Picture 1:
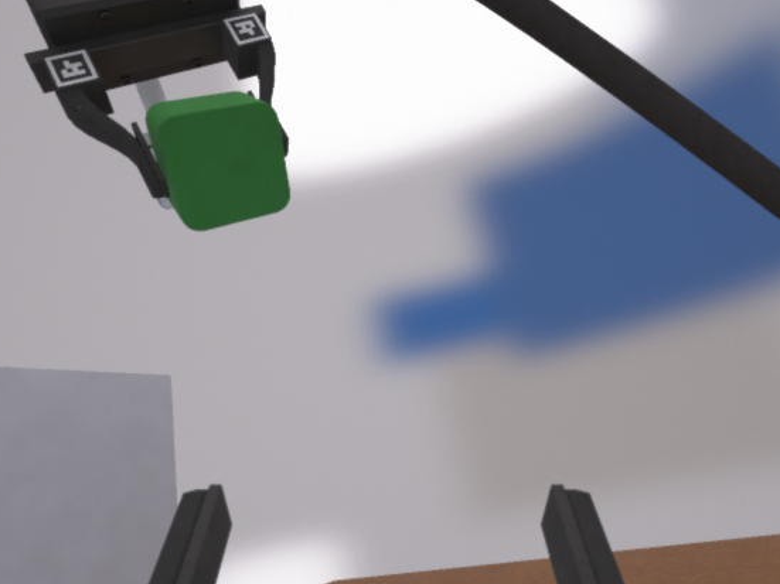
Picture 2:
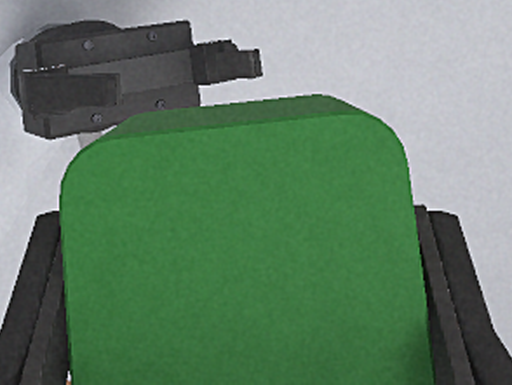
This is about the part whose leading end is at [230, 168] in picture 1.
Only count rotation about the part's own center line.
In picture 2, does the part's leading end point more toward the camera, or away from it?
Away
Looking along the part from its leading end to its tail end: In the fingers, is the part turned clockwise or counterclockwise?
Clockwise
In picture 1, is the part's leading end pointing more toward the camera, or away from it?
Toward
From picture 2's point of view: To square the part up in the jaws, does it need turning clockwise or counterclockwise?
Clockwise
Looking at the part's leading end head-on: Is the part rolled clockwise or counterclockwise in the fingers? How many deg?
Clockwise, 5.9°
